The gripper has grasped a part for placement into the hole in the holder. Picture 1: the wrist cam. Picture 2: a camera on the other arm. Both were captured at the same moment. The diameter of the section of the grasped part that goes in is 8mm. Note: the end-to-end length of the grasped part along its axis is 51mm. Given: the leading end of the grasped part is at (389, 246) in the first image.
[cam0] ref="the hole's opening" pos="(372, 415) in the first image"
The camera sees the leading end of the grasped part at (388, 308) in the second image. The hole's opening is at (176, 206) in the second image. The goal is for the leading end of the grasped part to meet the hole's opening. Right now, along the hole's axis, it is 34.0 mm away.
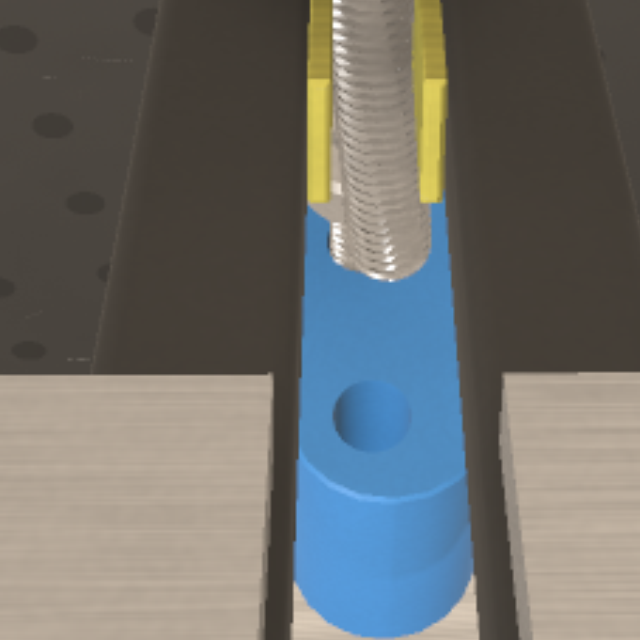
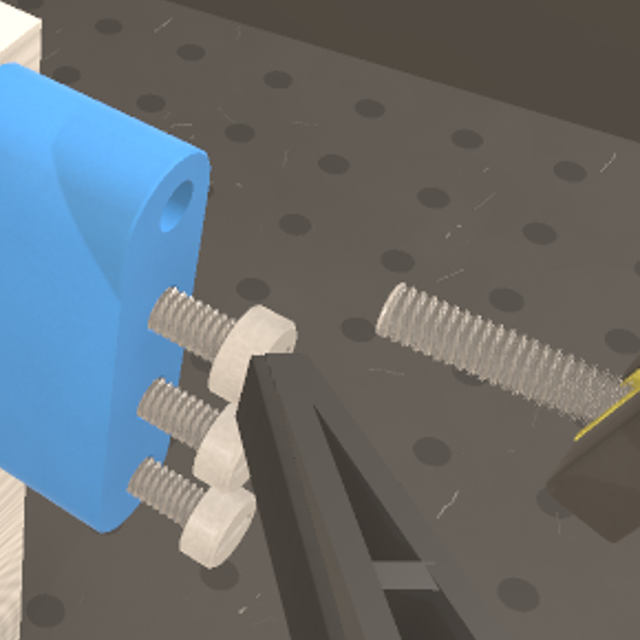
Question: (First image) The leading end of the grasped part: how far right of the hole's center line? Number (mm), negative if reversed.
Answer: 1
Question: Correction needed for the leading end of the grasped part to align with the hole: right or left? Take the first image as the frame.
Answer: left
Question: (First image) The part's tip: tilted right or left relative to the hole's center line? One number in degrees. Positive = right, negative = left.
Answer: 3
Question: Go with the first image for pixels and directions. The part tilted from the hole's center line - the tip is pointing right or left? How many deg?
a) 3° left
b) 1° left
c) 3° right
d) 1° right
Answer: c
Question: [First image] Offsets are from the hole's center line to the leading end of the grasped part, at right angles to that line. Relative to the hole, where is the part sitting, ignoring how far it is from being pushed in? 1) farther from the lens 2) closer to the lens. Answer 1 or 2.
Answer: 2
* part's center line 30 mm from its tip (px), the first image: (375, 39)
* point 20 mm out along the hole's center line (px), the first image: (375, 313)
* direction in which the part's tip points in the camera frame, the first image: [0.03, 0.71, 0.71]
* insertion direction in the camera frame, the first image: [-0.03, 0.72, 0.69]
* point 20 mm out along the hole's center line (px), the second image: (297, 266)
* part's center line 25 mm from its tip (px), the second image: (577, 389)
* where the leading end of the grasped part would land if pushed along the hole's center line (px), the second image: (173, 201)
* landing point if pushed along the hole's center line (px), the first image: (382, 429)
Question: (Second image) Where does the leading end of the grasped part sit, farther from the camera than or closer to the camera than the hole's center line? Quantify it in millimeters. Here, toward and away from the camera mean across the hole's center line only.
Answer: closer, 2 mm
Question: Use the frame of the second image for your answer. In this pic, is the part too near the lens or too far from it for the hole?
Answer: Too near
